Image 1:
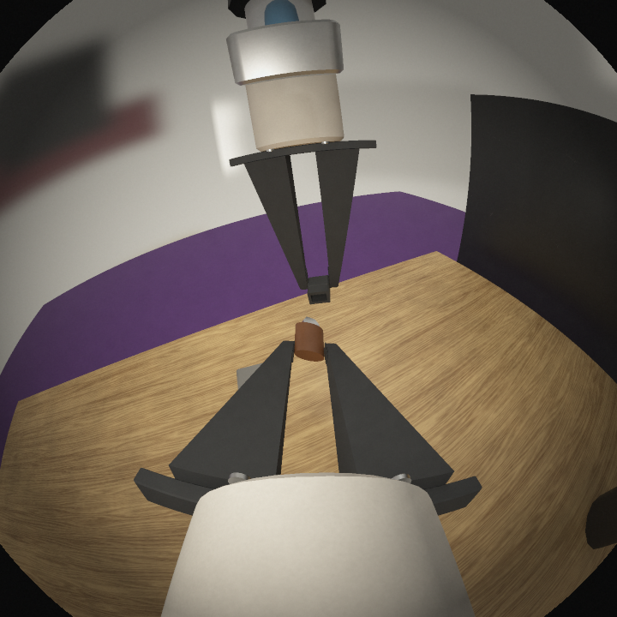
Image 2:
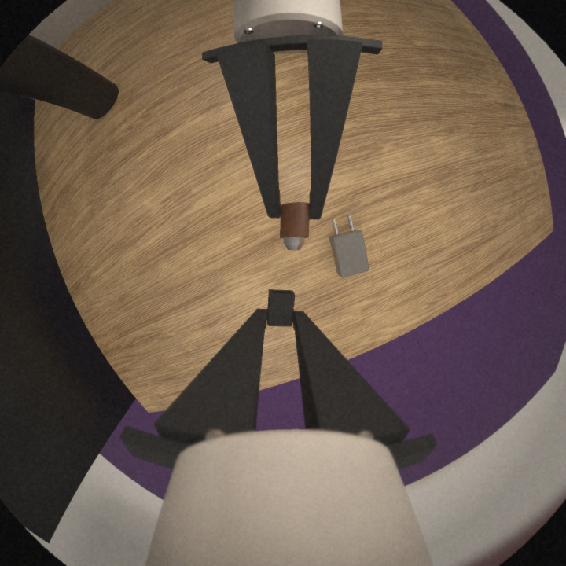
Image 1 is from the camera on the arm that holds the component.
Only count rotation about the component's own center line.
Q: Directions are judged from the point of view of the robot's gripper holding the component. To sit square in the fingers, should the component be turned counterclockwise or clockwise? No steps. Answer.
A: Counterclockwise
